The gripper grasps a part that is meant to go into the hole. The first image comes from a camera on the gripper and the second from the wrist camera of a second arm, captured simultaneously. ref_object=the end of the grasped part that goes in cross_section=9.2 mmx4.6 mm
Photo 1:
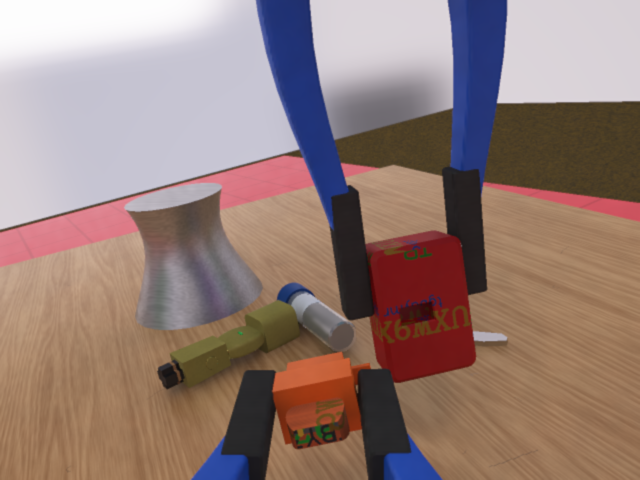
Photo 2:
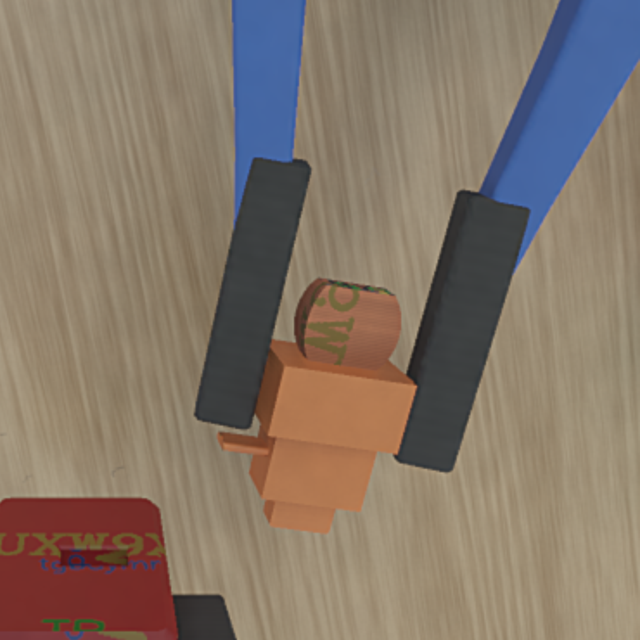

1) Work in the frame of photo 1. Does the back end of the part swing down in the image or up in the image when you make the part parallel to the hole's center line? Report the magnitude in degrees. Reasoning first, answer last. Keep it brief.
Tip at (318,364)
30 mm back along its center line: (317,419)
If it were straight, that would be at (338,409)
The difference has a component of 9.3 px down in the image
At about 4.16 px/mm, that's 9.3 / 4.16 = 2.2 mm
Its back end leans asin(2.2 / 30) = 4° that way, so its tip points up in the image
Answer: up, 4 deg
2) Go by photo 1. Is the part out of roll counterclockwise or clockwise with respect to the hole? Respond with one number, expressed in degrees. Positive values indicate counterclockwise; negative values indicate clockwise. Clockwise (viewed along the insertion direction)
3
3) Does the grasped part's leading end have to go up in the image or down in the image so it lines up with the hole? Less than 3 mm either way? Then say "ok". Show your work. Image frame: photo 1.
Tip at (318,364), hole at (417,314)
Gap along the axis ≈ 1.0 mm
Pushed straight in, it lands at (317,363)
Its miss has a component of 44.2 px down in the image
Scale that way ≈ 3.43 px/mm
Offset = 44.2 / 3.43 = 12.9 mm
Answer: up
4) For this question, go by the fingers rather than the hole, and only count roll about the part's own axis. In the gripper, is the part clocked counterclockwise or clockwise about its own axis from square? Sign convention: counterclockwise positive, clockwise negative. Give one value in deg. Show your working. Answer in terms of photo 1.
Across its tip, its midline runs from (303,367) to (333,361)
Square in the fingers, that would run from (302,364) to (334,364)
So it's rolled about 12° counterclockwise
Answer: 12
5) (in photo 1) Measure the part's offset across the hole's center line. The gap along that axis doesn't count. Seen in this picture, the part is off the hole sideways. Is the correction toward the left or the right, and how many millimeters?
Toward the right, 28.6 mm
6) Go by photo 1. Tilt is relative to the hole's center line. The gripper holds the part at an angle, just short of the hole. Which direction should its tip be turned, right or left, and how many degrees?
Left, 9 degrees
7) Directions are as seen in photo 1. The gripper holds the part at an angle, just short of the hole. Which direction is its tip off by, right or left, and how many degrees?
Right, 9 degrees
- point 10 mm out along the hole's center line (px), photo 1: (429,324)
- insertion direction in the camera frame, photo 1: [-0.16, -0.13, 0.98]
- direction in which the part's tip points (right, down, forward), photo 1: [0.00, -0.21, 0.98]
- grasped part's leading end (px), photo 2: (295,523)
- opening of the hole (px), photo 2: (94,555)
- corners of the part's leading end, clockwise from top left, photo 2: (263,513), (318,520), (326,534), (270,526)
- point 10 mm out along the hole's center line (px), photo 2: (94,493)
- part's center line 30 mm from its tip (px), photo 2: (343,334)
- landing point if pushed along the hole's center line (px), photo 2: (294,529)
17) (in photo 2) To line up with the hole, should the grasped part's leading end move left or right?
left
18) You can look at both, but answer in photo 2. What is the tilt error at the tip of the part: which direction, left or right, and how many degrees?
Left, 9°
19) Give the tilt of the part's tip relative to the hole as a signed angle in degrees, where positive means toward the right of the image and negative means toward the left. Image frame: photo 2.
-9°
